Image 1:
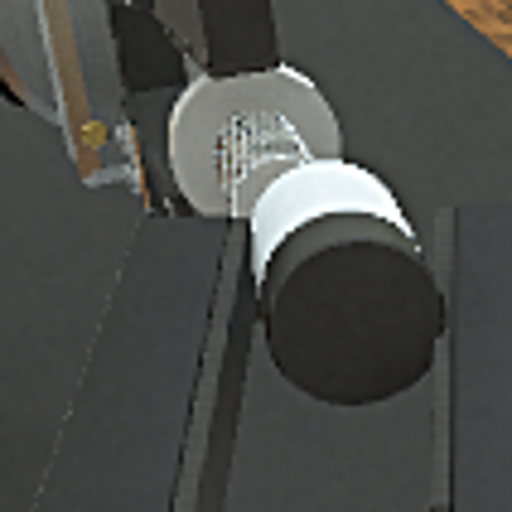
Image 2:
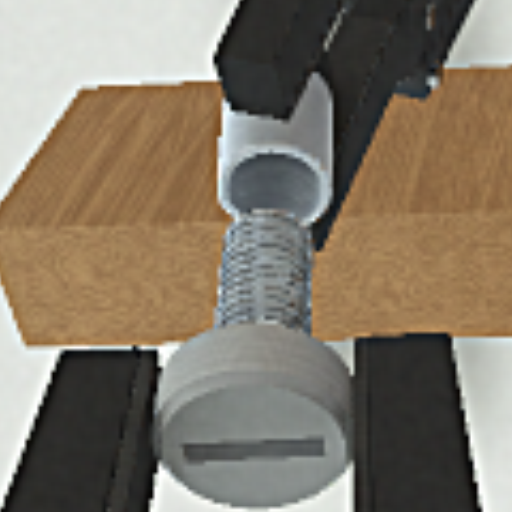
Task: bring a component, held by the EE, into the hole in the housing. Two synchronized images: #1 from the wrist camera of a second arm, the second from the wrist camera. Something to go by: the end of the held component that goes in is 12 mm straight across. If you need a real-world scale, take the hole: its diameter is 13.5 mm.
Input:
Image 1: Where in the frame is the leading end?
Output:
[280, 203]
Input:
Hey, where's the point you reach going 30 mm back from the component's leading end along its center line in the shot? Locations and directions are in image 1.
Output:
[256, 148]
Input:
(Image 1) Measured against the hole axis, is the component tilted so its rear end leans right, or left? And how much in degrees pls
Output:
left, 2°
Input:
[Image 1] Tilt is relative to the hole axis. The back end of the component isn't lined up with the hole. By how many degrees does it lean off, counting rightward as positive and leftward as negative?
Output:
-2°
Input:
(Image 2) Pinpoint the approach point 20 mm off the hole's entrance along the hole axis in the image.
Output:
[270, 286]
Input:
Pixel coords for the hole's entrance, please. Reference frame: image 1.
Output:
[325, 233]
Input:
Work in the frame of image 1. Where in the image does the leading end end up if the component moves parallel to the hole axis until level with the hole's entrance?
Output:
[290, 239]
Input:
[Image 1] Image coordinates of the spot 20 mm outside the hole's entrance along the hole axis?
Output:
[310, 189]
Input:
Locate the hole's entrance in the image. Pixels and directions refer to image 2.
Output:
[274, 190]
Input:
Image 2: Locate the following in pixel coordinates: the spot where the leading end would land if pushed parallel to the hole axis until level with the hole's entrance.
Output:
[272, 169]
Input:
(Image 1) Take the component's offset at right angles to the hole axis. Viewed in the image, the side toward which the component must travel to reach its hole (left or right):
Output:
Right
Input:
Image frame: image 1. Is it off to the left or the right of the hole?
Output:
left
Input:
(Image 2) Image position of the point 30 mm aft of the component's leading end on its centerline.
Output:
[257, 404]
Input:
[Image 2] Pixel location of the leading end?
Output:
[268, 241]
